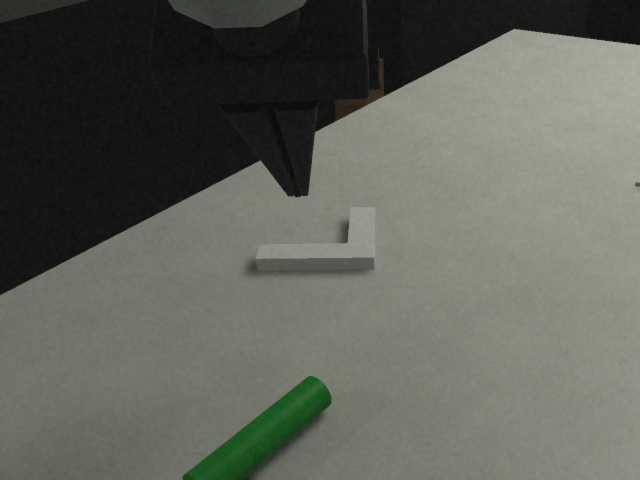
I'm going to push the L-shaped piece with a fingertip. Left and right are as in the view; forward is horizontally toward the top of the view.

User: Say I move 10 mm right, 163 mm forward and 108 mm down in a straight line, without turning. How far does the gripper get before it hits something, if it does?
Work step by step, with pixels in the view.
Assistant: Path of the gripper's tip: (298, 187) to (322, 211)
Height above the table: 130 mm to 21 mm
Nothing is in the way.
Answer: All the way
